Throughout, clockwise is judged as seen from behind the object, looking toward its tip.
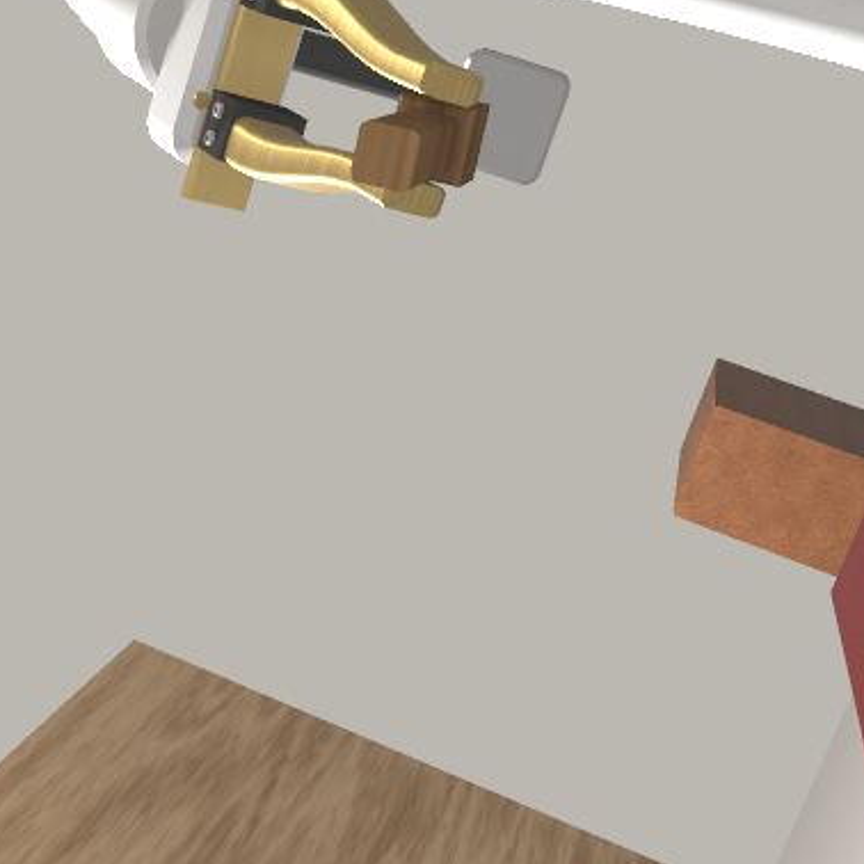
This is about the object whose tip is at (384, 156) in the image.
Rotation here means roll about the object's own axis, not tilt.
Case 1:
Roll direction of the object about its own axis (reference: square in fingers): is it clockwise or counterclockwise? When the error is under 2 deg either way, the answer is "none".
clockwise

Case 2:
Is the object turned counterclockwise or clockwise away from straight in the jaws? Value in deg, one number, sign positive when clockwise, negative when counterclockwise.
+6
